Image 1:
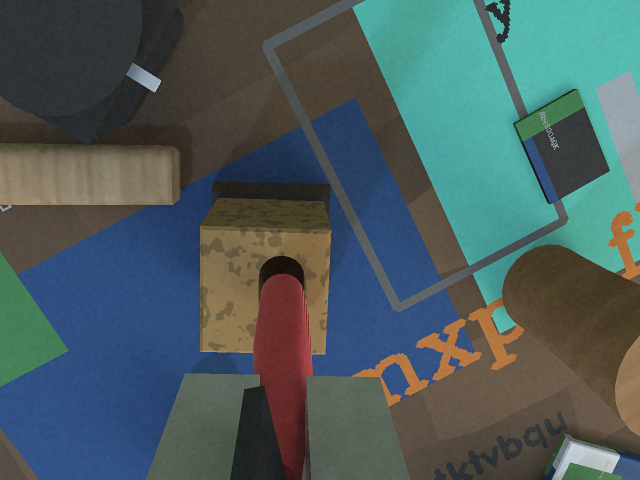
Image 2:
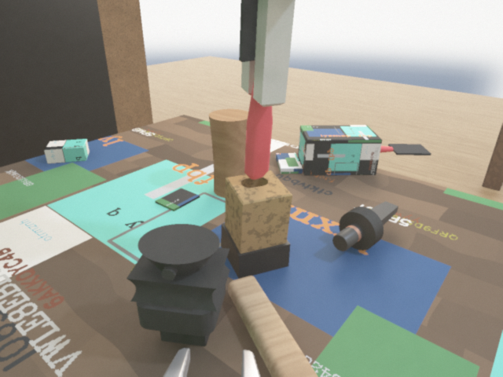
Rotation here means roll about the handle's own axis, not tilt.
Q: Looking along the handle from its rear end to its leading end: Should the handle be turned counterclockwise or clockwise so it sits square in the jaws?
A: Clockwise
